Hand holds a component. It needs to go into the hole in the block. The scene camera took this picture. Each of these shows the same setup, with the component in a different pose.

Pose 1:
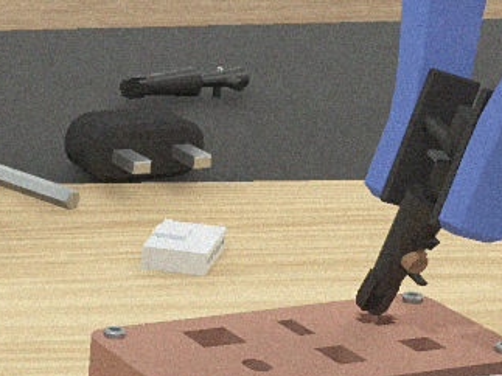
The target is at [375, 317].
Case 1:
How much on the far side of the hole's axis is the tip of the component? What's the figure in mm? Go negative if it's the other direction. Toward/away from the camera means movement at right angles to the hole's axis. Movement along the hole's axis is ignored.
-4
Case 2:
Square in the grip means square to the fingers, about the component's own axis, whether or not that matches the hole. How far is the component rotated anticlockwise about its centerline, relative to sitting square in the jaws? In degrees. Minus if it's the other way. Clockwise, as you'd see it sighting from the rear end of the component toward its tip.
+8
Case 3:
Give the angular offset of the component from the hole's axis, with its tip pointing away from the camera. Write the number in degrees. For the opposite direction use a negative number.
+8
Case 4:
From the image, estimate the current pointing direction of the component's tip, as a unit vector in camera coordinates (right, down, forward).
[-0.32, 0.74, 0.59]

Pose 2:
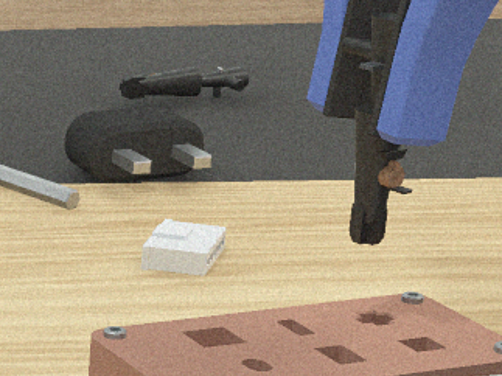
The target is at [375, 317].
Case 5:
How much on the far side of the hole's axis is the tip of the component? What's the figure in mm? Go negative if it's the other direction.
-3
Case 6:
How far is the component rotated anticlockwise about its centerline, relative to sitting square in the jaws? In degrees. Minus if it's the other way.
+14
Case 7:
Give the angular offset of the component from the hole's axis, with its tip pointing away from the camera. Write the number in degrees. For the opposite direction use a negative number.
0
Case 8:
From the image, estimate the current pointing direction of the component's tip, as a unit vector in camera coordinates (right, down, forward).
[-0.01, 0.90, 0.43]

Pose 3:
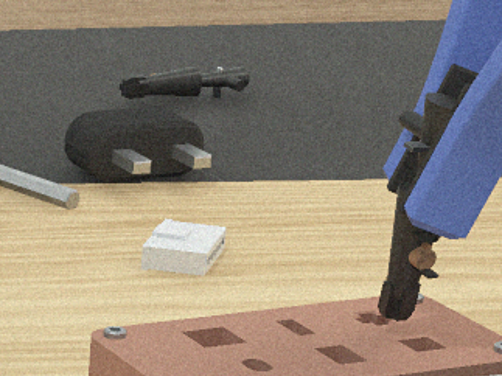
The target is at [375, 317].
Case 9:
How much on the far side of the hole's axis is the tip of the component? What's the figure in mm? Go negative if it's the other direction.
-10
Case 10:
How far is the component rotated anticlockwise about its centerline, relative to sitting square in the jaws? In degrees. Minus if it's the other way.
+20
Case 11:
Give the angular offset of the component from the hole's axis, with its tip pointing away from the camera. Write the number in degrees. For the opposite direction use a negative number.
+4
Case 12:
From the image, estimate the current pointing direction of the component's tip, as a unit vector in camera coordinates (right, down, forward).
[-0.09, 0.86, 0.51]

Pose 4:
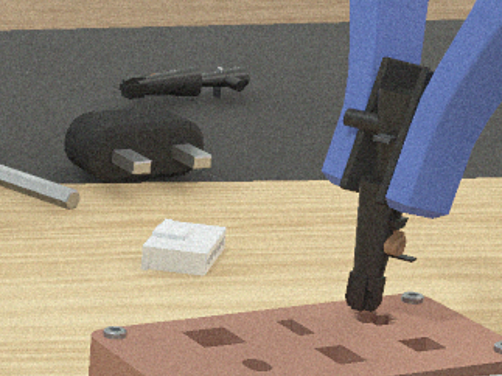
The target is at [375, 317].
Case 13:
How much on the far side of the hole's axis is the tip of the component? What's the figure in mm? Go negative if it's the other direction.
+1
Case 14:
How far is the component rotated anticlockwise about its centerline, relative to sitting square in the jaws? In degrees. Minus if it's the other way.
+26
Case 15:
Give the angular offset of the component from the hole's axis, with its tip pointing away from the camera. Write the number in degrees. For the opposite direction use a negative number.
-3
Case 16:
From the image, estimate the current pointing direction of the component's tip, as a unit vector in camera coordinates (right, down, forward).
[-0.09, 0.91, 0.40]

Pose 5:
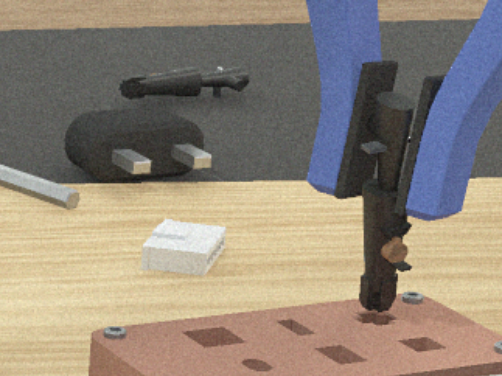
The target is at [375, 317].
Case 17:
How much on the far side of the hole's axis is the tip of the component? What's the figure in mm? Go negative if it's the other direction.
+3
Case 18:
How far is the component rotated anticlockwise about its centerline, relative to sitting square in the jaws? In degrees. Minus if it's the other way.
-29
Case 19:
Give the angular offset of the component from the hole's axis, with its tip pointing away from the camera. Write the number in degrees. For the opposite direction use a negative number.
+9
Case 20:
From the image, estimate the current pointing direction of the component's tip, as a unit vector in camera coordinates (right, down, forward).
[0.05, 0.83, 0.55]

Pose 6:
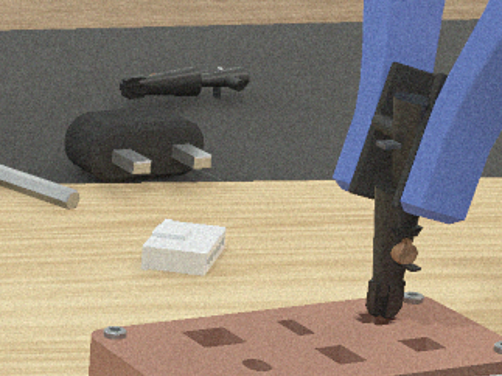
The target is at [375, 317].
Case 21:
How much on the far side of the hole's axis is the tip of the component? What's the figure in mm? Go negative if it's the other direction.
+1
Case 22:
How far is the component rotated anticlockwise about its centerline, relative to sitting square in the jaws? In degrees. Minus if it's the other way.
-1
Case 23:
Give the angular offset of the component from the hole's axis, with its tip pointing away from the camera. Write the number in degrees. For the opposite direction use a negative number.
0
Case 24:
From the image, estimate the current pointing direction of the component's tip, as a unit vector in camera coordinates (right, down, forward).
[-0.02, 0.90, 0.44]

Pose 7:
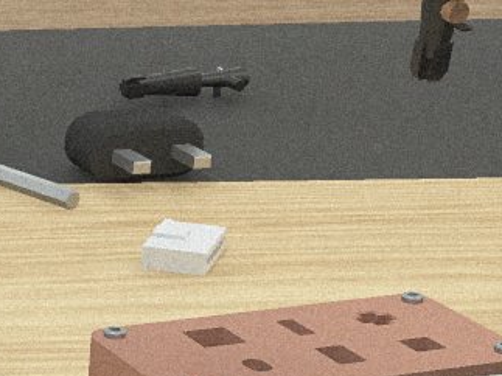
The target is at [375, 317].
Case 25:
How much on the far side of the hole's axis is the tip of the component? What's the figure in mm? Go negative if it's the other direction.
-1
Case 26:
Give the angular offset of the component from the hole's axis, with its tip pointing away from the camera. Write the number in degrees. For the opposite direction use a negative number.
+5
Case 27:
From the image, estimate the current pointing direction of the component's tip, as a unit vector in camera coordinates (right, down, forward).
[-0.05, 0.85, 0.53]

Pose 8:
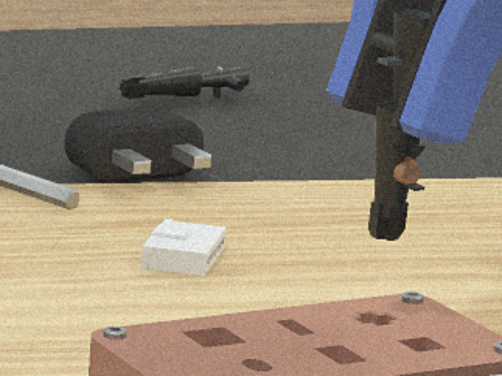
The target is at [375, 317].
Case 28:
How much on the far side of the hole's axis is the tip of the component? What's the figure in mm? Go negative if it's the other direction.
0
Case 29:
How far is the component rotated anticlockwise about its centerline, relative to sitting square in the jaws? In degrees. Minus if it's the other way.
0
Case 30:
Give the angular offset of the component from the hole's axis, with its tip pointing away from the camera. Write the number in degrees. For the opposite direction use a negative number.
0
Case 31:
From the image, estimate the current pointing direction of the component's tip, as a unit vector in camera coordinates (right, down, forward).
[-0.01, 0.90, 0.43]
